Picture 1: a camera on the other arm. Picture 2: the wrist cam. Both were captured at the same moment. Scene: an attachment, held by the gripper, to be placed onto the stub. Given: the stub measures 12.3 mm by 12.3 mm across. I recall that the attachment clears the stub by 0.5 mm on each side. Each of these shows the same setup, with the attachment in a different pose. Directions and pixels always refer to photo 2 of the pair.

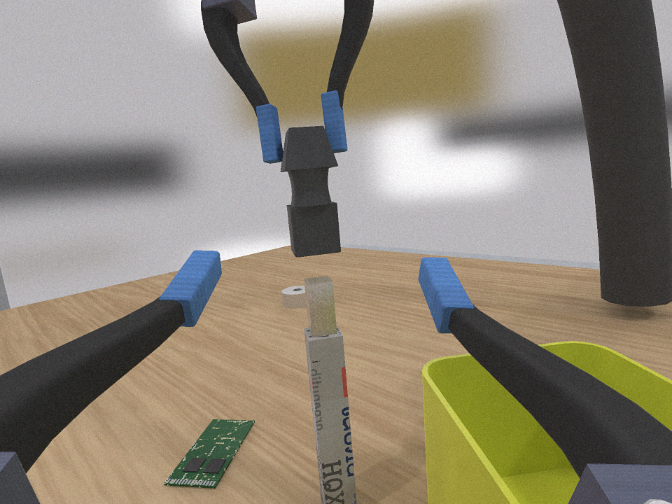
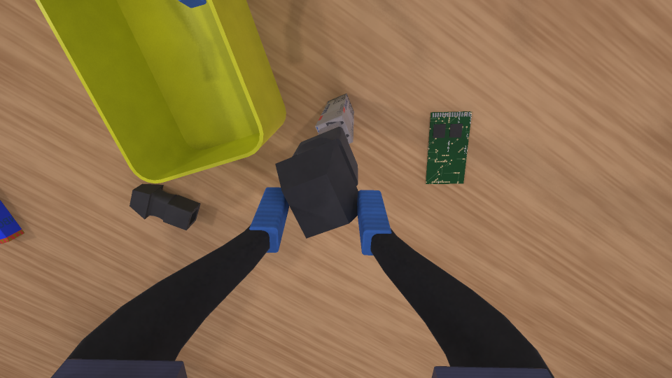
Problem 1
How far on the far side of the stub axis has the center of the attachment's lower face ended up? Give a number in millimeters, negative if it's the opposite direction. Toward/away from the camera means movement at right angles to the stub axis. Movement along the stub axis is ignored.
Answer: 0

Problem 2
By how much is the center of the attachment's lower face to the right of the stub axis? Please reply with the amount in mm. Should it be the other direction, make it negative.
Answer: 0

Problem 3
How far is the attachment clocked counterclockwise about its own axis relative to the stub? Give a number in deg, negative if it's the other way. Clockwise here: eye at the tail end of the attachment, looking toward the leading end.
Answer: 0

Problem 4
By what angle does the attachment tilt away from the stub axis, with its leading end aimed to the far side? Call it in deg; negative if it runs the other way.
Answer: 0
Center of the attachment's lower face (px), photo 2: (328, 155)
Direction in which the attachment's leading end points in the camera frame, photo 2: [0.05, -0.38, 0.93]

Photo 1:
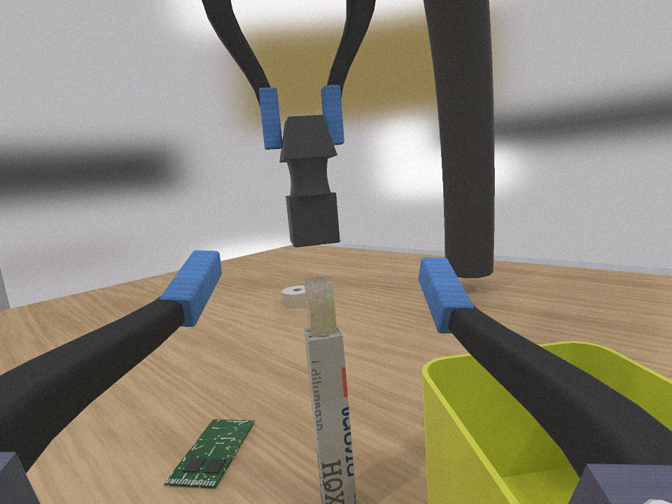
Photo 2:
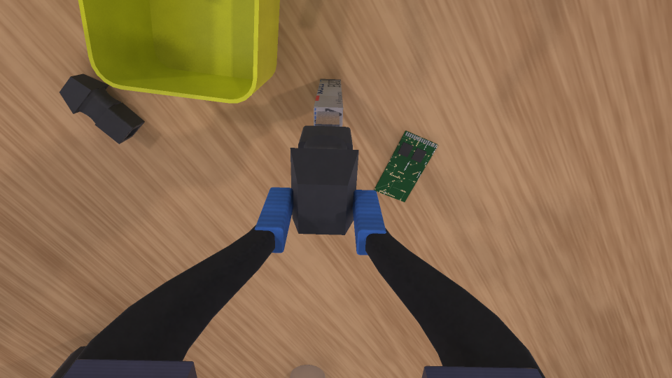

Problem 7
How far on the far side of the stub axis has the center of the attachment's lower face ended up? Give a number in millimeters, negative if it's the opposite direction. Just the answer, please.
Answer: 0

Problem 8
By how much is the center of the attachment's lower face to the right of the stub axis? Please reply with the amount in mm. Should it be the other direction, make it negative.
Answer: 0

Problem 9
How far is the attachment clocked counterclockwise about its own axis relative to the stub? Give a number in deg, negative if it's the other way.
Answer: 0

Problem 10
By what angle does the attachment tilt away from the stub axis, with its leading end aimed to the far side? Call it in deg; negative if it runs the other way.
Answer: 0
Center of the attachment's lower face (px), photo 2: (326, 148)
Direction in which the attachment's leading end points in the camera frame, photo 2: [0.00, -0.44, 0.90]
